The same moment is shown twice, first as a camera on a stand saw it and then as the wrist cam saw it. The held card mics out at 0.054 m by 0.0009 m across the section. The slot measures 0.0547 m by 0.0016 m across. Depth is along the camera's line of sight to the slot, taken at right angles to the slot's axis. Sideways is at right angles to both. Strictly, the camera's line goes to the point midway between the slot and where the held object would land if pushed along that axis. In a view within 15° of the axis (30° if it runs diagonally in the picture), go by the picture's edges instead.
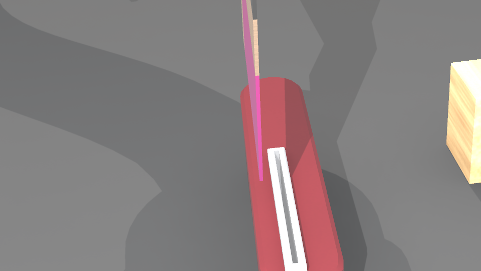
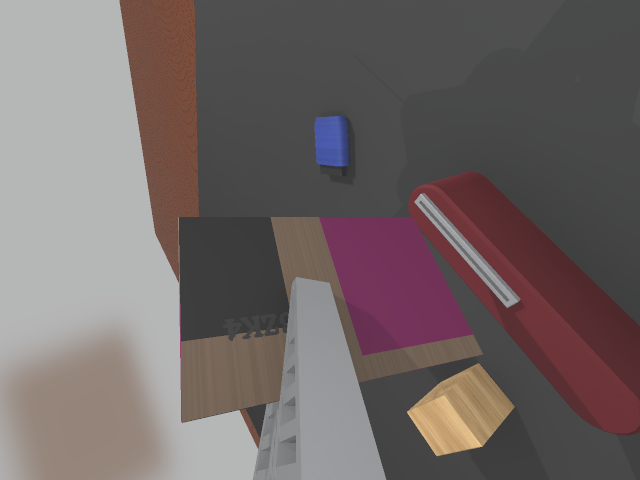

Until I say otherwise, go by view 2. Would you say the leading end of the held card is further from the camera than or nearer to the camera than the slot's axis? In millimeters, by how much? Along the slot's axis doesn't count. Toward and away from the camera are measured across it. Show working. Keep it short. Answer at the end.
View 2: tip at (443, 277), slot at (460, 247)
View 1: tip at (252, 104), slot at (285, 201)
Let g be the gap along the axis, d the offset away from view 2's camera, and s the offset downward in view 2
s ≈ 6.8 mm
In view 2 it looks 10.3 mm out along the axis: 0.58 g + 0.82 d - 0.03 s = 10.3
In view 1 it looks 28.0 mm out along the axis: 0.8 g - 0.05 d + 0.6 s = 28.0
Solving: g = 29.4 mm, d = -8.0 mm
Answer: 8.0 mm nearer
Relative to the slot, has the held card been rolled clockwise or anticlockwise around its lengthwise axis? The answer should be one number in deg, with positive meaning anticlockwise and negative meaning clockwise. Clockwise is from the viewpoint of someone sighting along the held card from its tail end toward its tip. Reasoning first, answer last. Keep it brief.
Across its tip, its midline runs from (414, 220) to (480, 350)
Matched to the slot, that would run from (414, 220) to (480, 350)
So it's rolled about 0°
Answer: 0
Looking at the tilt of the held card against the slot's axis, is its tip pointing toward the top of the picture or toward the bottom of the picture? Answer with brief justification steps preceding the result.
Tip at (443, 277)
50 mm back along its center line: (312, 289)
If it were straight, that would be at (336, 340)
The difference has a component of 56.4 px toward the top of the picture
At about 3.64 px/mm, that's 56.4 / 3.64 = 15.5 mm
Its tail end leans asin(15.5 / 50) = 18° that way, so its tip points toward the bottom of the picture
Answer: down
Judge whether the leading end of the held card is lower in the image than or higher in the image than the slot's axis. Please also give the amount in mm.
6.8 mm lower
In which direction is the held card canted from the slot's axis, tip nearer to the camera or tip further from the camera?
nearer
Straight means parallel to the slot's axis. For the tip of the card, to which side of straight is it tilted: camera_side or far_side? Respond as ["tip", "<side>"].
["tip", "camera_side"]
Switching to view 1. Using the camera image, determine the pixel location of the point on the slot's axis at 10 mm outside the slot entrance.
(283, 174)
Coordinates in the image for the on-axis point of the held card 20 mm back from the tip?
(250, 55)
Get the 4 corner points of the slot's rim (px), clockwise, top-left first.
(274, 152), (279, 151), (298, 260), (292, 261)
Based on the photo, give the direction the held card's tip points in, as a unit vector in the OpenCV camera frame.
[0.04, 0.63, 0.78]
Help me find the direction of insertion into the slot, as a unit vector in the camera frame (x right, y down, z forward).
[0.08, 0.84, 0.54]
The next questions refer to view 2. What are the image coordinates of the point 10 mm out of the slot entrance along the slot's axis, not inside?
(447, 254)
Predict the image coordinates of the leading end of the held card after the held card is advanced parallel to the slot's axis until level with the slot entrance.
(485, 253)
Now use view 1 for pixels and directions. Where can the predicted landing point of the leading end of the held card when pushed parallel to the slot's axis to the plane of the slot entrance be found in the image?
(259, 188)
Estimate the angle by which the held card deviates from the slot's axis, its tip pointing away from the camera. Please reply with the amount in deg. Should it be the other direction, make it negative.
18
